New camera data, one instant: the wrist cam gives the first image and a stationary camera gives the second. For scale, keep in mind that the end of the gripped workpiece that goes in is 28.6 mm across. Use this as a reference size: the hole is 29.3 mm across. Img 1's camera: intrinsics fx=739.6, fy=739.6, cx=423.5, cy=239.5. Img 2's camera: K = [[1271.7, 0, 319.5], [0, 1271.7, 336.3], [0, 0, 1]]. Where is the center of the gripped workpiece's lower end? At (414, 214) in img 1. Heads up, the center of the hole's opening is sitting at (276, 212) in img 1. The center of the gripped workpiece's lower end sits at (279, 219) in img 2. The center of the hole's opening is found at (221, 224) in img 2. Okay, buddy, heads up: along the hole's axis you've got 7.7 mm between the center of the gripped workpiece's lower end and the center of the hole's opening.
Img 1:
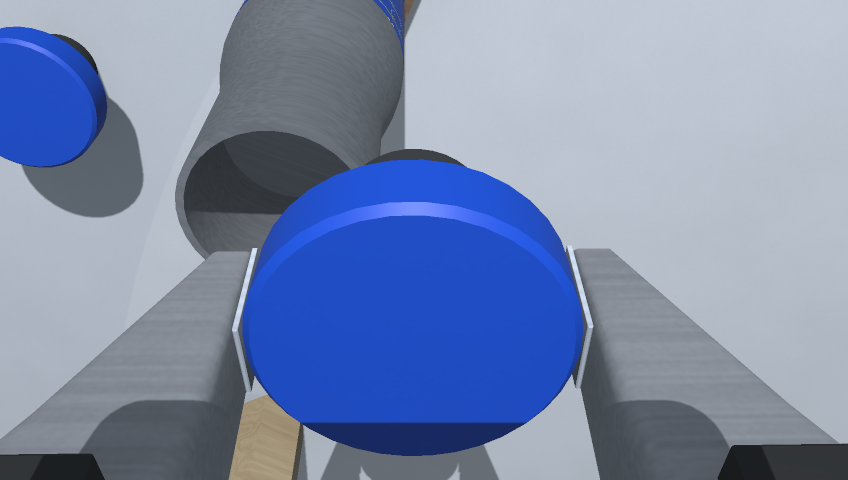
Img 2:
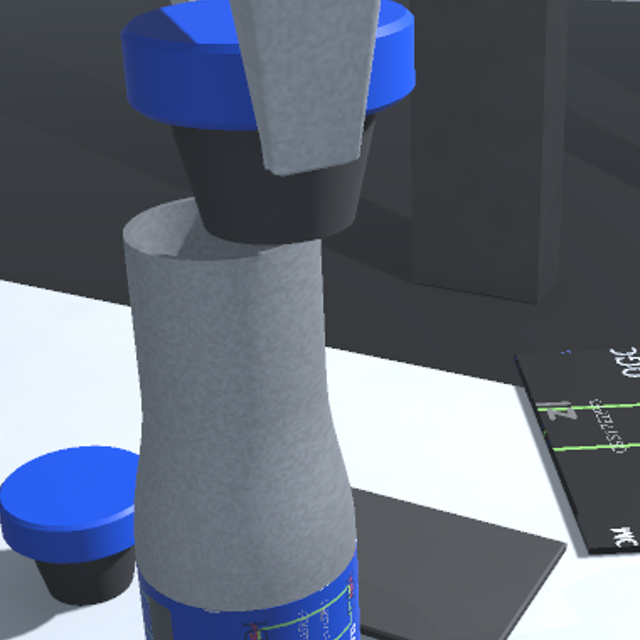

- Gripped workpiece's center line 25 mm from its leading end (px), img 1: (413, 326)
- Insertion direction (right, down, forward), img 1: [-0.02, -0.58, 0.82]
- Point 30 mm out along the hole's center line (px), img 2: (206, 39)
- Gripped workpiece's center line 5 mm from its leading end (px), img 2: (277, 186)
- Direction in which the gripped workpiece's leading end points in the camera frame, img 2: [0.04, 0.91, 0.41]
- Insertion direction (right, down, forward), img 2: [0.04, 0.91, 0.42]
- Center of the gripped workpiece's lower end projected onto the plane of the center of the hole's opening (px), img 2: (282, 268)
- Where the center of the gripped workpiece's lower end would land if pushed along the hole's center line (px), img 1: (414, 187)
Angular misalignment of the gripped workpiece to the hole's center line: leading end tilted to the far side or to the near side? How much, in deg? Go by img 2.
Near side, 1 deg
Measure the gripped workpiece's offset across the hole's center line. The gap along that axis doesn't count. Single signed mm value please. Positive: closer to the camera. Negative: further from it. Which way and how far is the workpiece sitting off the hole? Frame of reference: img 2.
20.8
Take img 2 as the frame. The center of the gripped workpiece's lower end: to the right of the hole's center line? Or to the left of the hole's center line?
Right
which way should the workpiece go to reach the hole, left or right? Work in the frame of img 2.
left
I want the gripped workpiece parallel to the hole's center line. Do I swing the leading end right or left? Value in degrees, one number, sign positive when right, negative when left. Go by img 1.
-1
